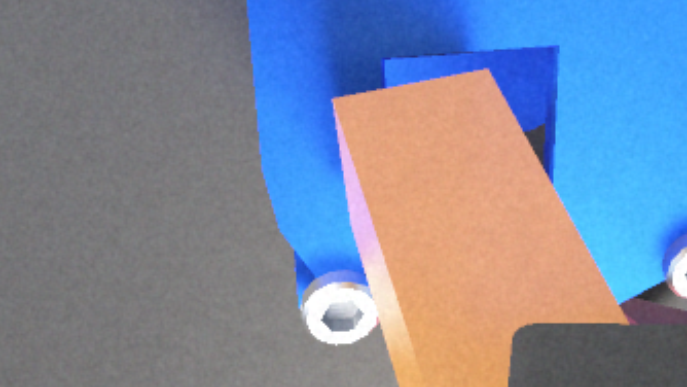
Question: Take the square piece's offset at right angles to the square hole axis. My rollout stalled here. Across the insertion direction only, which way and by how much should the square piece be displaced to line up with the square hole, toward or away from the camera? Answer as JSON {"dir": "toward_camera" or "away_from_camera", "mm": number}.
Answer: {"dir": "away_from_camera", "mm": 1.3}
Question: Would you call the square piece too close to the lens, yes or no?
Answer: Yes
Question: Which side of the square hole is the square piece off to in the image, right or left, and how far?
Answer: Left, 4.5 mm
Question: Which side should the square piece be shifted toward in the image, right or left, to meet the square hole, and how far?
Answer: Right, 4.5 mm
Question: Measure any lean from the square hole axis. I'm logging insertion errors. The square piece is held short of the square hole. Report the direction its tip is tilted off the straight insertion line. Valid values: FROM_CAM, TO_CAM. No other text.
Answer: TO_CAM
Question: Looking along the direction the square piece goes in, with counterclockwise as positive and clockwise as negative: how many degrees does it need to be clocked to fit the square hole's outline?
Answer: -5°
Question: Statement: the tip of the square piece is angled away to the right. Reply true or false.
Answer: false
